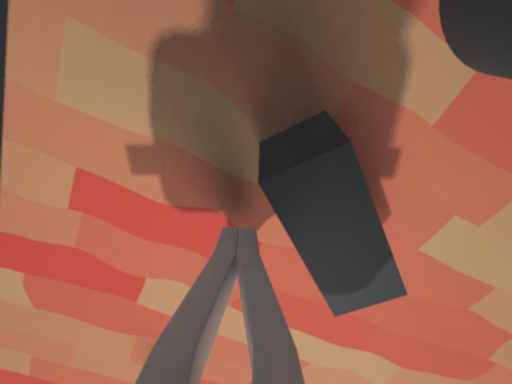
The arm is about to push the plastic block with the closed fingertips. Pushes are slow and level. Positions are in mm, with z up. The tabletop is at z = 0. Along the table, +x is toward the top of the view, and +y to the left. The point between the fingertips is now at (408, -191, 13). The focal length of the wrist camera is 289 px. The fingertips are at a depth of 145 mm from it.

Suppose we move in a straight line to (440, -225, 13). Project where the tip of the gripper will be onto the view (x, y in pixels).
(314, 184)

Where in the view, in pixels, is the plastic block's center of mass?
(330, 215)

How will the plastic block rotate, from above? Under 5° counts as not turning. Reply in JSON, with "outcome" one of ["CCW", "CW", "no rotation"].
{"outcome": "CW"}

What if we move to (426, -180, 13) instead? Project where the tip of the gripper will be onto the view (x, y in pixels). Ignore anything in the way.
(216, 209)

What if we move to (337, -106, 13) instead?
(108, 328)

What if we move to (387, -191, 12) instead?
(240, 269)

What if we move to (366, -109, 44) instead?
(68, 348)
